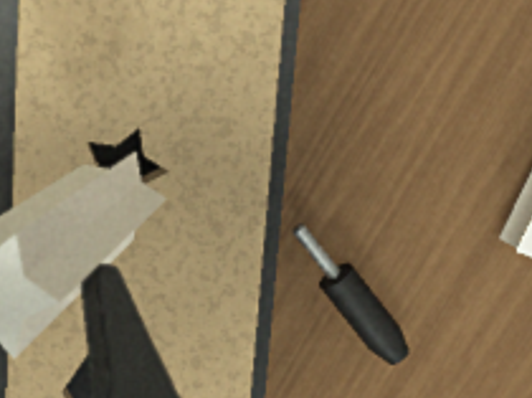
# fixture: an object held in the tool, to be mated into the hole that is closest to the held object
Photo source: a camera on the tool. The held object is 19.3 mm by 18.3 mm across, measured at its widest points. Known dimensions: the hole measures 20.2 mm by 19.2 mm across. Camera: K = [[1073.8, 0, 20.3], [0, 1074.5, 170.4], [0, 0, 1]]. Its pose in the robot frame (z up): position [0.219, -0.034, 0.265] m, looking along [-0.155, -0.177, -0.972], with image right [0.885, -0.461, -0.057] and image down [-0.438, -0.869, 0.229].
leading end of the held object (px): (119, 194)
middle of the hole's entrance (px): (122, 169)
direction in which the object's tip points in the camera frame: [0.34, -0.18, 0.92]

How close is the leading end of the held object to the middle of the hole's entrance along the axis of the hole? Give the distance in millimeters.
Unclear when looking along the axis: roughly 12 to 38 mm. A look from the side would help.
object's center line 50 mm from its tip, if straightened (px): (129, 269)
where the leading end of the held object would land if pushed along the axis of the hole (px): (117, 174)

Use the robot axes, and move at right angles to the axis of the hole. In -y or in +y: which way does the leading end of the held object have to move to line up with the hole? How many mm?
+y, 0.4 mm

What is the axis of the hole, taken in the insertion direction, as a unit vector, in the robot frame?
[0.00, 0.00, -1.00]

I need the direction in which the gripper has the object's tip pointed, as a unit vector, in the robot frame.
[0.24, -0.16, -0.96]

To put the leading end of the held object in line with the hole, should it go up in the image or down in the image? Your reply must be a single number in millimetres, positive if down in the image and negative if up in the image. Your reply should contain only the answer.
-1.1

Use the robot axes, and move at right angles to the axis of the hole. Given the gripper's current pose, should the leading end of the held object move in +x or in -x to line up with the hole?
+x

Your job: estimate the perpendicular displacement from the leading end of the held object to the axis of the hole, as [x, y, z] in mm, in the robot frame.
[1.6, 0.4, 0.0]

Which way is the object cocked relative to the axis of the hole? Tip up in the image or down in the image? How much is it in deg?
down, 2 degrees

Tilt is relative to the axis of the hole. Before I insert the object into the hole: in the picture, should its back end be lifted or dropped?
Dropped
